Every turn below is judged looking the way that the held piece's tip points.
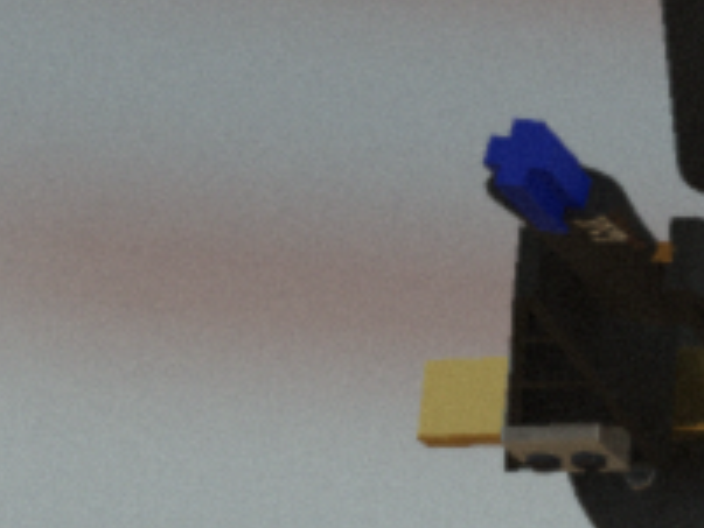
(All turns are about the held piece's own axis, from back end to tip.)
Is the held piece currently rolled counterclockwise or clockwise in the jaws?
Counterclockwise
